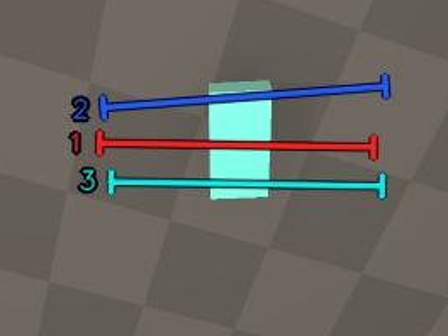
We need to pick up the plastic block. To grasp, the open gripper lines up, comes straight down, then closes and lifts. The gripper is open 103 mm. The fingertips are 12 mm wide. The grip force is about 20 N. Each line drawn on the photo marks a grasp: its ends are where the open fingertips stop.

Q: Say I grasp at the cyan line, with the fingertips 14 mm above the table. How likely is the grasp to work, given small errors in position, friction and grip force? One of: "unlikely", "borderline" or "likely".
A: unlikely
